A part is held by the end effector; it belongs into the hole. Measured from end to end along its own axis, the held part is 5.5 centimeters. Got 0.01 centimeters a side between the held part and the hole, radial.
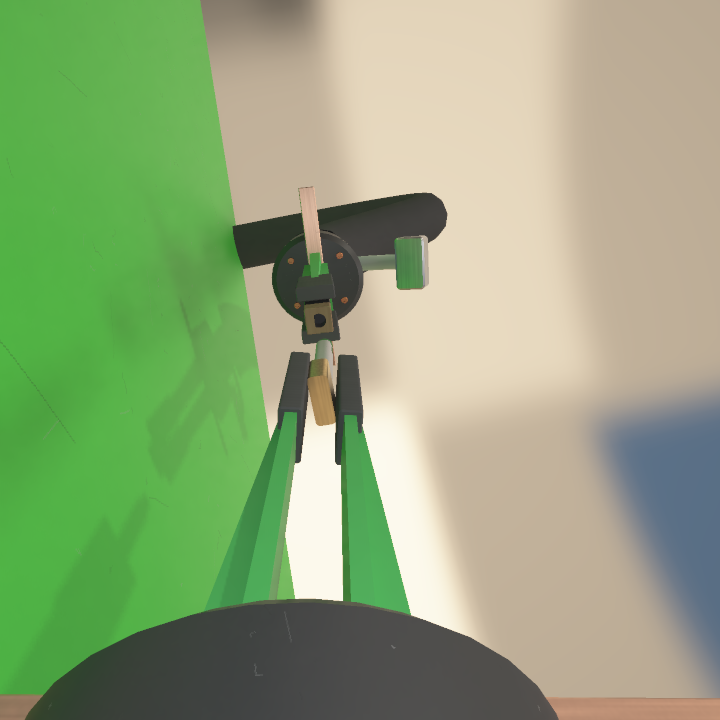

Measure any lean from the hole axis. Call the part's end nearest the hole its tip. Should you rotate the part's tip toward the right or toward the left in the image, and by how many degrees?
Toward the left, 3°
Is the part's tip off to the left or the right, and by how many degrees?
The right, 3°
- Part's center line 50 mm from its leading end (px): (322, 394)
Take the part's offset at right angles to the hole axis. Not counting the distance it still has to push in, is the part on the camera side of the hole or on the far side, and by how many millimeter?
On the far side, 5 mm.
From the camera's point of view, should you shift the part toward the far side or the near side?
The near side
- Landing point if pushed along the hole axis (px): (323, 330)
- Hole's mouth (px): (318, 320)
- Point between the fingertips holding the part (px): (323, 376)
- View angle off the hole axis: 18 degrees
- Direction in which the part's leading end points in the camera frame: [-0.05, -0.38, 0.92]
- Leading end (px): (324, 345)
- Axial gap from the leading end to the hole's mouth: 21 mm
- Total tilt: 3 degrees
